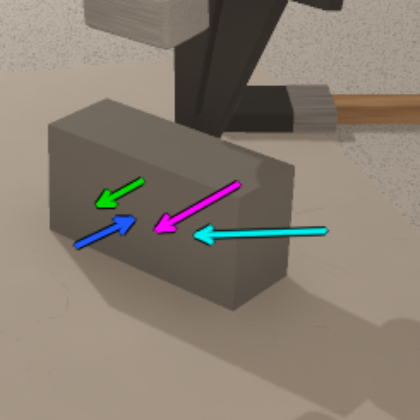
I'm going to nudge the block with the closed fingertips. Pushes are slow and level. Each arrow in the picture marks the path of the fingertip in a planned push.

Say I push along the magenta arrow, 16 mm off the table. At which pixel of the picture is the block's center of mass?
[166, 199]

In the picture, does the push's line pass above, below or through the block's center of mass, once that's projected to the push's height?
Through it

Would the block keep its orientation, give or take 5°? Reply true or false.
true
